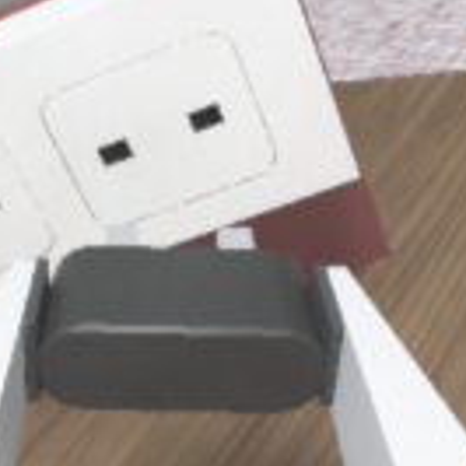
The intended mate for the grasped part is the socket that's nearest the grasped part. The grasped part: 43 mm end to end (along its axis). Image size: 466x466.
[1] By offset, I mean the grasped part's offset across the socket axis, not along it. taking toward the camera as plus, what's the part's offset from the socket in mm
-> -8.2 mm
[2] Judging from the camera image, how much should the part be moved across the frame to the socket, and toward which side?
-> 3.5 mm toward the left
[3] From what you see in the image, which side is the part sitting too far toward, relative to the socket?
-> The right
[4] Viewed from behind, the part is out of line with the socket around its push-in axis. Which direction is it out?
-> Clockwise
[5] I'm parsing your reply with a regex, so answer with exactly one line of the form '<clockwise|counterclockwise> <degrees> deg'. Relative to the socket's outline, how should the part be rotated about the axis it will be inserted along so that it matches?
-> counterclockwise 24.5 deg
